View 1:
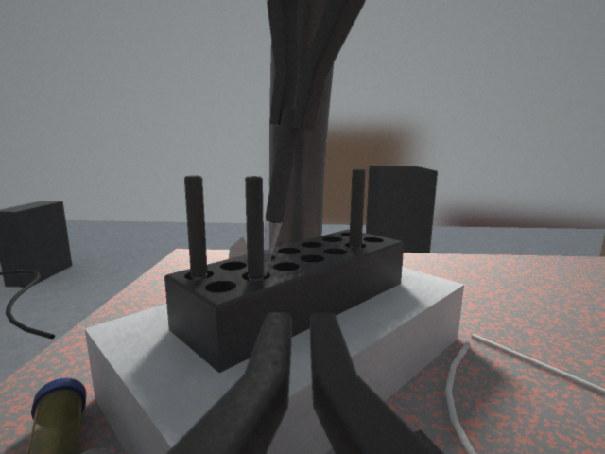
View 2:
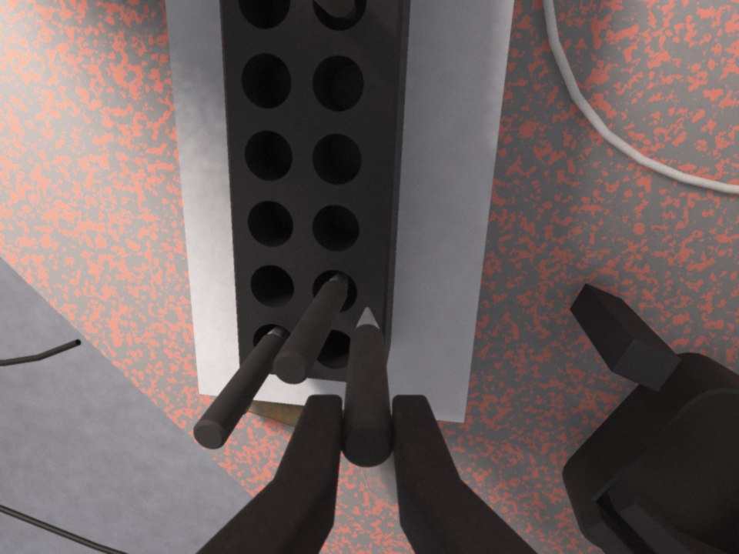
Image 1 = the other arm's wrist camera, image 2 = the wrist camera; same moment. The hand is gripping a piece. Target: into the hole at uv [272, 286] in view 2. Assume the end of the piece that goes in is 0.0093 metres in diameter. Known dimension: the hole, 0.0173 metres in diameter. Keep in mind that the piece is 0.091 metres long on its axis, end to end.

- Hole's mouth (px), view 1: (233, 265)
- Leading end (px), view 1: (264, 275)
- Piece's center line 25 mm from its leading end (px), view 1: (271, 233)
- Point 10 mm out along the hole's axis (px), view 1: (232, 251)
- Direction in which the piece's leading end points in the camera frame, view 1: [-0.18, 0.95, 0.24]
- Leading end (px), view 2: (367, 309)
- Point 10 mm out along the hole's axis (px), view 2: (263, 295)
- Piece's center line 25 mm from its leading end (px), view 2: (367, 331)
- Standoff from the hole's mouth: 5.2 mm
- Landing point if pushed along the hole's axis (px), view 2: (369, 304)
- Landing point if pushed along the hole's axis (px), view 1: (264, 283)

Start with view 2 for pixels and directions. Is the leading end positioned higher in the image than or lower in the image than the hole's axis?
Lower

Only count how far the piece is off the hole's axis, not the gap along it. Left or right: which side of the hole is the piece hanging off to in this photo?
right

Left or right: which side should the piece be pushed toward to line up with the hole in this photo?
left

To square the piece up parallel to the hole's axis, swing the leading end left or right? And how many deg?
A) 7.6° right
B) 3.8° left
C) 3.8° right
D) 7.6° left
A

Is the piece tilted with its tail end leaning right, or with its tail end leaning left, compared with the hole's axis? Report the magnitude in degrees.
7.6° right

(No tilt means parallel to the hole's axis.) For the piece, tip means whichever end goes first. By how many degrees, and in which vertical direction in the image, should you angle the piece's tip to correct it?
6.5° up

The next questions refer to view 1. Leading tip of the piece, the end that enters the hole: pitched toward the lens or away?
Away

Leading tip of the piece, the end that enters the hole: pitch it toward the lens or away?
Toward the lens

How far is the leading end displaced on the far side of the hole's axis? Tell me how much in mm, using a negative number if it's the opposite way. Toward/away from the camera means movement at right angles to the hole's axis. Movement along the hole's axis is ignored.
-33.0
